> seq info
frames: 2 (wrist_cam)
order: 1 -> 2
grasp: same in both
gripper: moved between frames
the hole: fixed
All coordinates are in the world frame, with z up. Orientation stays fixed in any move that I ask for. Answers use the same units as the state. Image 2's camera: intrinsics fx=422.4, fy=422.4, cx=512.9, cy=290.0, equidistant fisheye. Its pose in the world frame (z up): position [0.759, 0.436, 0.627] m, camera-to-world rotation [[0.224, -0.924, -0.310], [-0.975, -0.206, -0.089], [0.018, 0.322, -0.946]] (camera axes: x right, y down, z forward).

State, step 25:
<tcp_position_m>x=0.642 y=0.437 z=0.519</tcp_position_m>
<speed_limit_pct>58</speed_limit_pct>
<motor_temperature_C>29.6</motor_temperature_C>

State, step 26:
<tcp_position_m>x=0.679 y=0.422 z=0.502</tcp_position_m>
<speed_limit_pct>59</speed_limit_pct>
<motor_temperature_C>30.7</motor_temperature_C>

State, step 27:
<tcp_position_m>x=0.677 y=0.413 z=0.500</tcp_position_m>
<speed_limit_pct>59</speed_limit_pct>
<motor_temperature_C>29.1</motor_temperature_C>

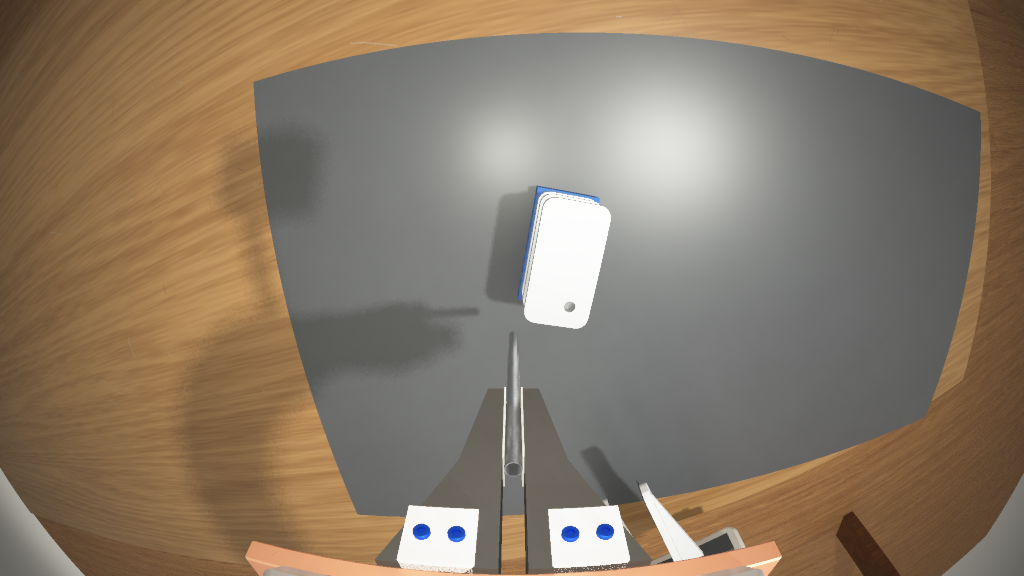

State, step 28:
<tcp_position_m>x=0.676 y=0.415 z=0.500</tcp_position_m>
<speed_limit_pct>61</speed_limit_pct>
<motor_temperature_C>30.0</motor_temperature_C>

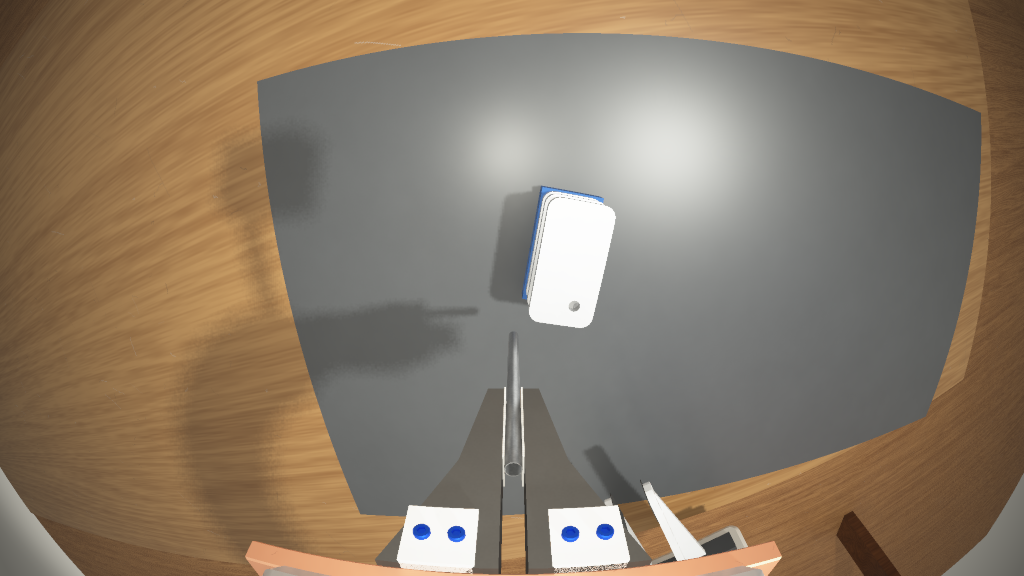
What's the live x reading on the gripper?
0.676
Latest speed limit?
61%
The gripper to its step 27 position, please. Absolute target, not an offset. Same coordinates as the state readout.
x=0.677 y=0.413 z=0.500
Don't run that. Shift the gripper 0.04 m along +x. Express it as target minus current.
x=0.040 y=0.000 z=0.000
